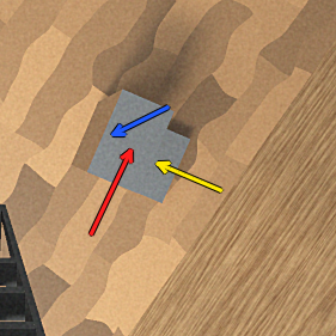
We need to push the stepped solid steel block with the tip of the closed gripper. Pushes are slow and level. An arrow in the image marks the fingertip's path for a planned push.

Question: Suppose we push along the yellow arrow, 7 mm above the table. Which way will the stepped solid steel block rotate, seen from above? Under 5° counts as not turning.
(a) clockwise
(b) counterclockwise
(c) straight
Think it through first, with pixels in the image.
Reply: The push goes from [220, 190] to [158, 163].
In the image, it goes mostly left.
The center of mass is at [120, 144]. Projected to the push's height, it's at [112, 144].
The push's line passes through the center of mass.
Pushing left, through the center of mass, slides it with almost no turn.
Answer: c
